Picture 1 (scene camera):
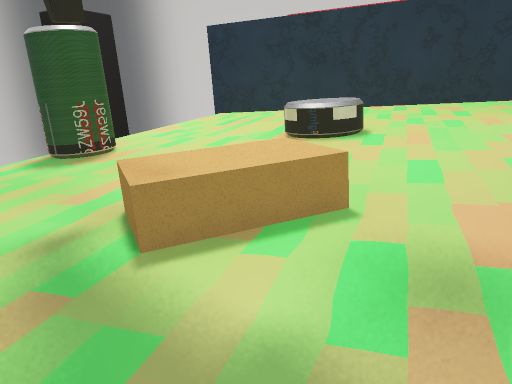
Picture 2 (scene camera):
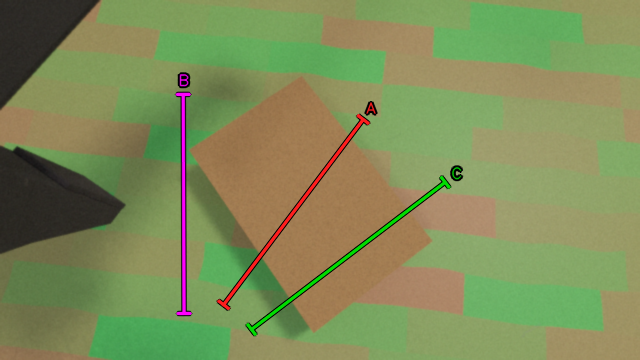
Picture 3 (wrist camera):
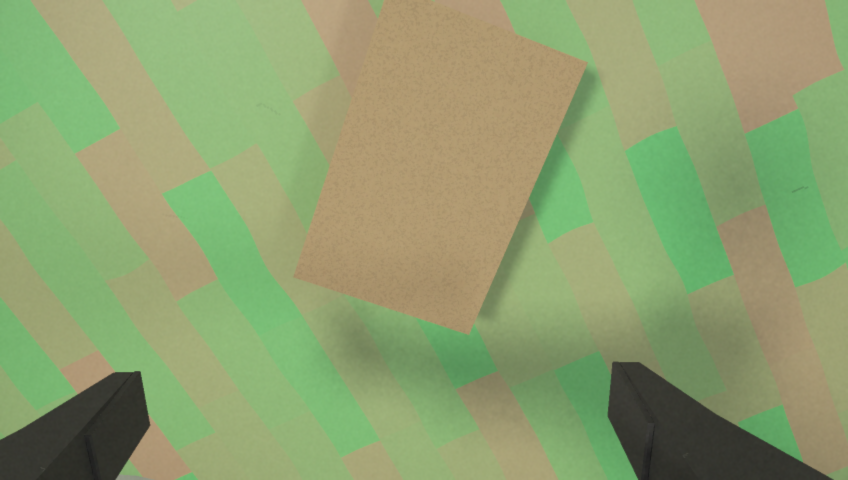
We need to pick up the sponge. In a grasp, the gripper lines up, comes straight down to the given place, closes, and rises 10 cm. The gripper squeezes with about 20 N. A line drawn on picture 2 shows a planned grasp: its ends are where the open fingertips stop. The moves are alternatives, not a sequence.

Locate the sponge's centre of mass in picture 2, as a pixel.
(308, 200)

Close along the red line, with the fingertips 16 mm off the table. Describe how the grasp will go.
It's held firmly, and lifts cleanly.

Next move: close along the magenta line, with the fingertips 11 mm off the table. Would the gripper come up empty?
Yes
